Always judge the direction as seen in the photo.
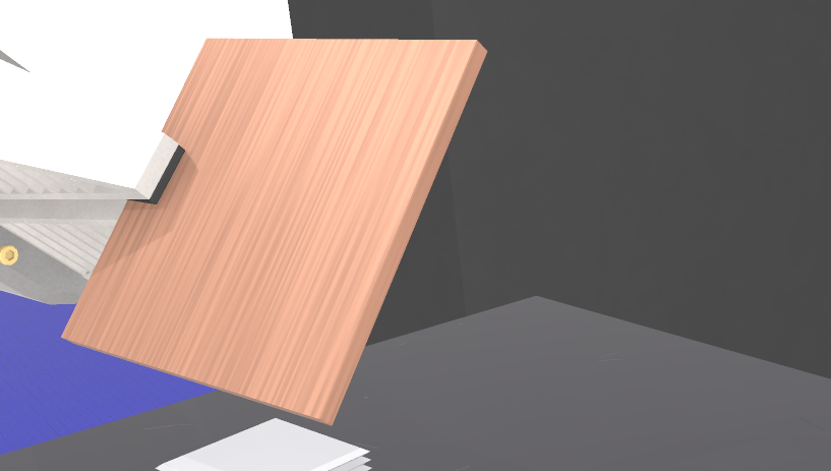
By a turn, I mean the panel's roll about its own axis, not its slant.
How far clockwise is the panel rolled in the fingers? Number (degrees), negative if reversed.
-3
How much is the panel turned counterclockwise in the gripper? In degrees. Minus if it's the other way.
3
